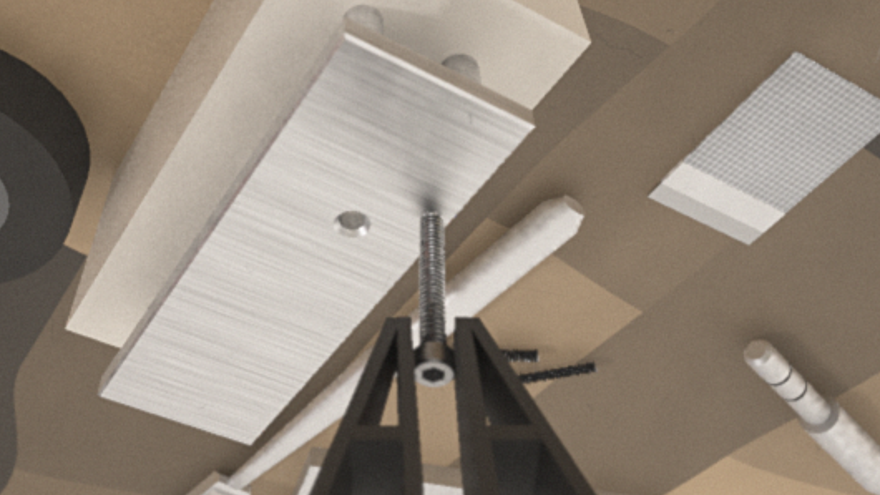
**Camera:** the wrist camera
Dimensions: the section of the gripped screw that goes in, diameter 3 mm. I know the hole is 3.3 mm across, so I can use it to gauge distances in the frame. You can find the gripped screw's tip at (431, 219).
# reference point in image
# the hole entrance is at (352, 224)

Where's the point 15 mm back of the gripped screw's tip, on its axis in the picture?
(432, 315)
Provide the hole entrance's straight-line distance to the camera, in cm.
11.8 cm
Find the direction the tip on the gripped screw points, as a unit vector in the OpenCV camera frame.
[0.05, -0.61, 0.79]
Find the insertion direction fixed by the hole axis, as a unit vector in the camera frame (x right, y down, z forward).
[0.00, -0.62, 0.79]
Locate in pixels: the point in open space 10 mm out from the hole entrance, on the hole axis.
(351, 285)
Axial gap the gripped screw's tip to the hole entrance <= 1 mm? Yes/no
yes
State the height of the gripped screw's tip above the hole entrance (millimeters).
1
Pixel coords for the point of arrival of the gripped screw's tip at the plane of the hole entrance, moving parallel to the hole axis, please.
(431, 215)
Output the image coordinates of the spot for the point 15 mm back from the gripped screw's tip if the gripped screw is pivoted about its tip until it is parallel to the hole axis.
(438, 315)
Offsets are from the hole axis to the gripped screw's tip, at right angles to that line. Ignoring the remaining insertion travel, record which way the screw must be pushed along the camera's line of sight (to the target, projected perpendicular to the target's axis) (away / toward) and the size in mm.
Away, 1 mm
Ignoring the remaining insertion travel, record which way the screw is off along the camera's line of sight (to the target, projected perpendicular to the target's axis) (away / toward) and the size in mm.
Toward, 1 mm
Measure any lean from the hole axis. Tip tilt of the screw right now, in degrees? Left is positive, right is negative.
-3°
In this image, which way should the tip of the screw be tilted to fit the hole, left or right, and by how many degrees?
Left, 3 degrees
